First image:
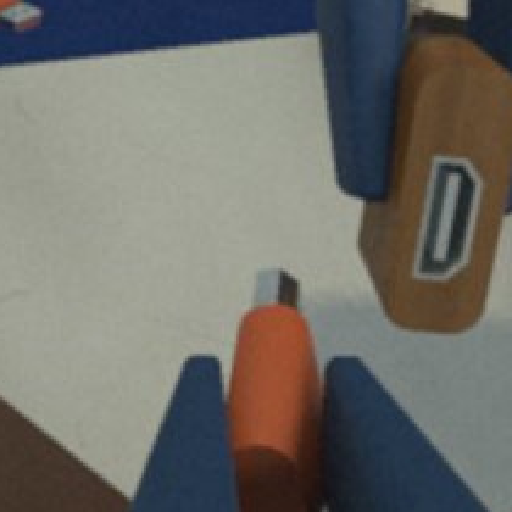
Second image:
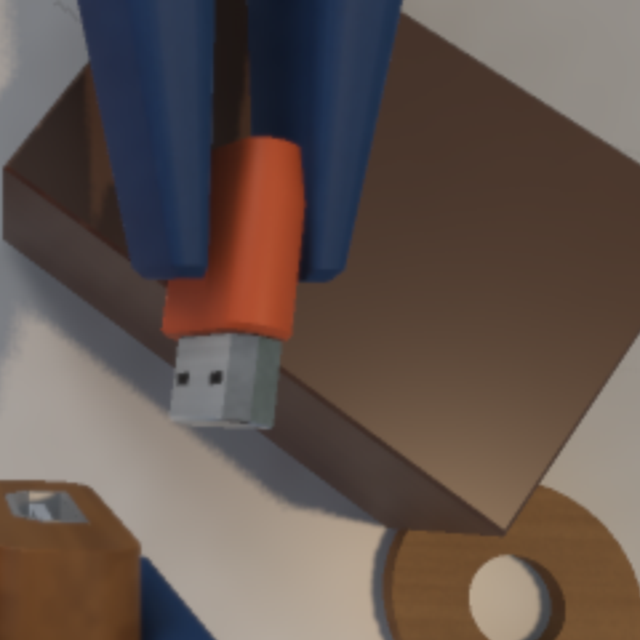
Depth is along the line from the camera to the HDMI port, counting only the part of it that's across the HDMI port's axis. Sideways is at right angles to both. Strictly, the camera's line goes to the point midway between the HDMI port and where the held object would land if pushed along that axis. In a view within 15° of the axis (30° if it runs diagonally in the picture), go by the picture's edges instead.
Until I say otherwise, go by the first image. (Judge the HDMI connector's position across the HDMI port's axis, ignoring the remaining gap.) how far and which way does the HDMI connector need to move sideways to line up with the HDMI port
21.9 mm right
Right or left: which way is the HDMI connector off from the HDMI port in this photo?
It's off to the left.
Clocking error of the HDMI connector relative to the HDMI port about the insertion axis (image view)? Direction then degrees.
CCW 18.9 deg
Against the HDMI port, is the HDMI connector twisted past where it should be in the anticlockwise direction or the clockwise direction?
anticlockwise
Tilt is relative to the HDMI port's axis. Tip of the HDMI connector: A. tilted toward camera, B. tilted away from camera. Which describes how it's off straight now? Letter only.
A
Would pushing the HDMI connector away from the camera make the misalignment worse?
Yes
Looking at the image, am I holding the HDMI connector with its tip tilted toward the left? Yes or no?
No
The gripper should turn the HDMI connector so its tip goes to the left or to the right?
So the tip goes to the left.
